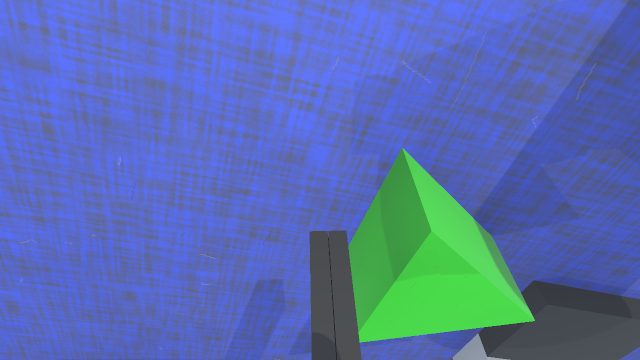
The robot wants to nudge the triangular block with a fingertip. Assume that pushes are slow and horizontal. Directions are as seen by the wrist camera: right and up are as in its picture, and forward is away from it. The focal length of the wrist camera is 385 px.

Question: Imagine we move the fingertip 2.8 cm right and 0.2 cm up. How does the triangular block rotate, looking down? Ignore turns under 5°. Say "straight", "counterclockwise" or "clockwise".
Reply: clockwise

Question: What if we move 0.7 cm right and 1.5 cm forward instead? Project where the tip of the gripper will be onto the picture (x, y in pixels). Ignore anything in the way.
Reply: [349, 245]

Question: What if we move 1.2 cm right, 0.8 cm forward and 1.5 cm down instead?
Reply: [366, 301]
